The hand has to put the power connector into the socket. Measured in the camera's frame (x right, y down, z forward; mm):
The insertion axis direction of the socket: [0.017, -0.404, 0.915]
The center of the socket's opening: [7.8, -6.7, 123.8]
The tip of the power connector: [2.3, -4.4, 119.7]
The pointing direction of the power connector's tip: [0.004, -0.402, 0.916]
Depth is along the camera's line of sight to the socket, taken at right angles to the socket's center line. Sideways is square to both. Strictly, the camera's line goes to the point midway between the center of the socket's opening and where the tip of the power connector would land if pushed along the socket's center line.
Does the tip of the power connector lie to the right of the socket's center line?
No

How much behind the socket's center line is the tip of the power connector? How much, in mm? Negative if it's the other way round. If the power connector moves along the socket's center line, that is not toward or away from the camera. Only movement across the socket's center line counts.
0

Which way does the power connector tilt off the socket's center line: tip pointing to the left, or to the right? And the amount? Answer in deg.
Left, 1 degree
